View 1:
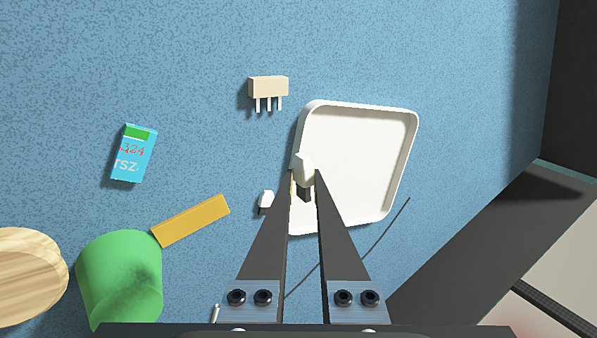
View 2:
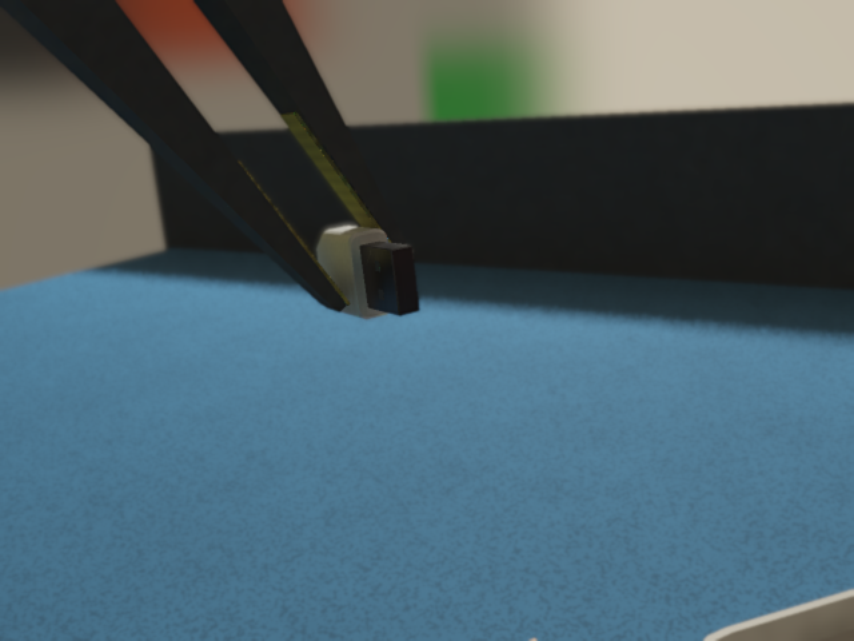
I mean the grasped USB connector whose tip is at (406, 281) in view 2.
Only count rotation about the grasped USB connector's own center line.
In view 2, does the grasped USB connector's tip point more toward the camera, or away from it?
Toward

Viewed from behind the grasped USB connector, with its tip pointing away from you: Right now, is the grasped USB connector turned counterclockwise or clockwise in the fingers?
Counterclockwise

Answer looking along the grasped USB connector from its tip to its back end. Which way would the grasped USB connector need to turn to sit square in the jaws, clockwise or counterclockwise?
Counterclockwise
